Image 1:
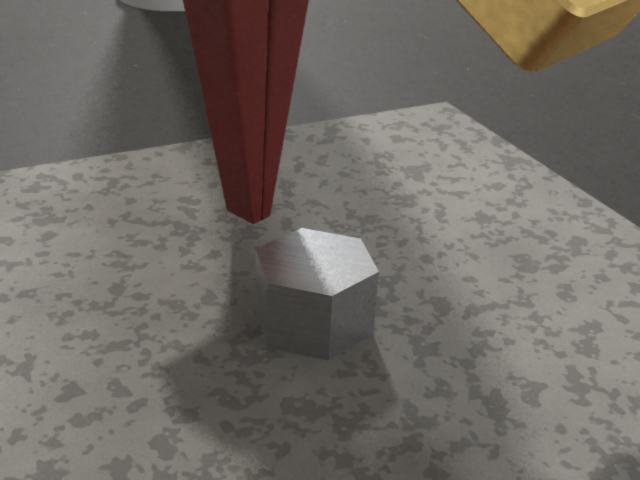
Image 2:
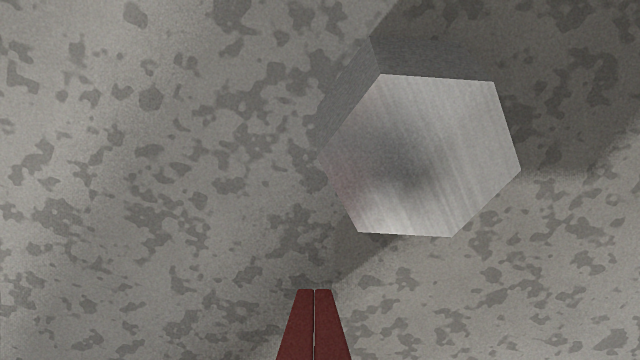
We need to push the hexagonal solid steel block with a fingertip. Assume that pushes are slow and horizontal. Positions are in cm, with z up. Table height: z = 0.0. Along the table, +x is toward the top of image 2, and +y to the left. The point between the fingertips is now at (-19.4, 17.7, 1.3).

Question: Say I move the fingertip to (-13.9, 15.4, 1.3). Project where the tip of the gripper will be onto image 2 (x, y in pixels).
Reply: (397, 157)

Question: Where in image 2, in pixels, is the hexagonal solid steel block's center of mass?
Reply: (410, 135)

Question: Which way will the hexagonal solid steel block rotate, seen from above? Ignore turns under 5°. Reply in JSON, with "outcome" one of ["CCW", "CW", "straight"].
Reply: {"outcome": "straight"}

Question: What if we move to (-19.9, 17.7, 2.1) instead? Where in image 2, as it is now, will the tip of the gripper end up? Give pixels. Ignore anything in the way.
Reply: (314, 336)

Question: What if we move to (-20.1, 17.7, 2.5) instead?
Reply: (314, 352)

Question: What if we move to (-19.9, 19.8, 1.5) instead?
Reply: (248, 321)
